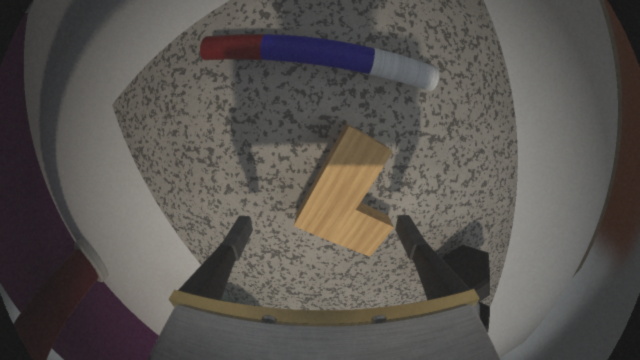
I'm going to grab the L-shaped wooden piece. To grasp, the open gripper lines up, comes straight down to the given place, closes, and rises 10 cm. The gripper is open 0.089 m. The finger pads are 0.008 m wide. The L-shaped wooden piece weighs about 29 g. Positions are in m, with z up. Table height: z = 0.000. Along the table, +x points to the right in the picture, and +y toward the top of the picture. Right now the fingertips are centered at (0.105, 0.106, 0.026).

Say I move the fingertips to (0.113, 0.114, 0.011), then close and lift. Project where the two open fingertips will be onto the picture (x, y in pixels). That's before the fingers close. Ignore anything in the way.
(267, 200) and (401, 199)

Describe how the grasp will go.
It's held firmly, and lifts cleanly.

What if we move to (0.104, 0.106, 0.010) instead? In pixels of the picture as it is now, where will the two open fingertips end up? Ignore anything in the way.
(256, 210) and (387, 210)

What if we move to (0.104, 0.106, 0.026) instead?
(250, 223) and (394, 222)
